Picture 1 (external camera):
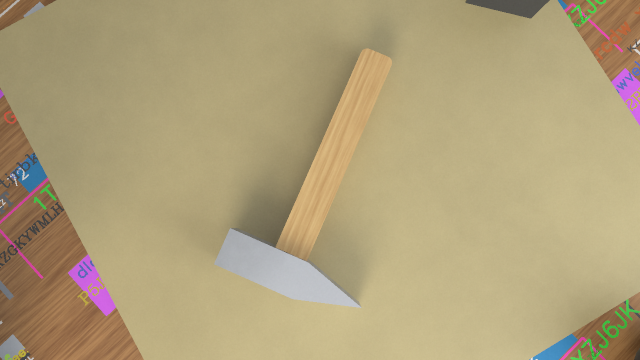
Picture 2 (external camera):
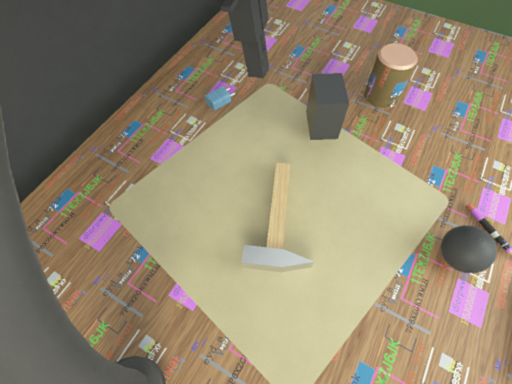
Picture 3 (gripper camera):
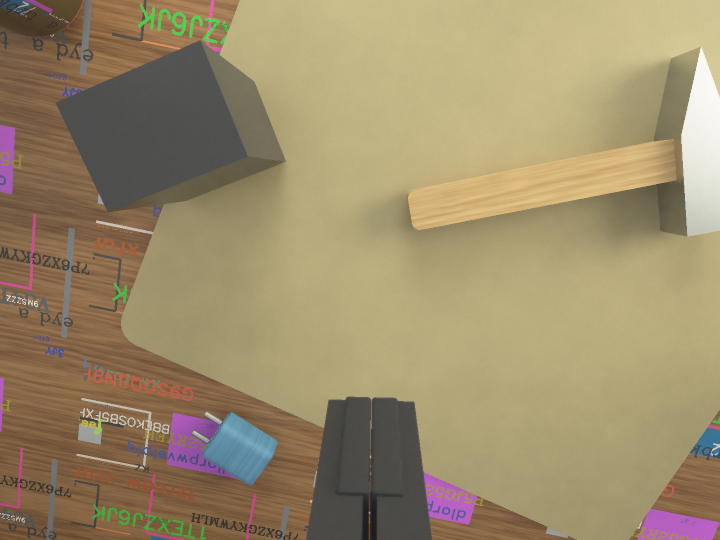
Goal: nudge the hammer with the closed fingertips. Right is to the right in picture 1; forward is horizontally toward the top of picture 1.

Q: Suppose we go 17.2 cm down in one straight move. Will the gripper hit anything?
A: No.
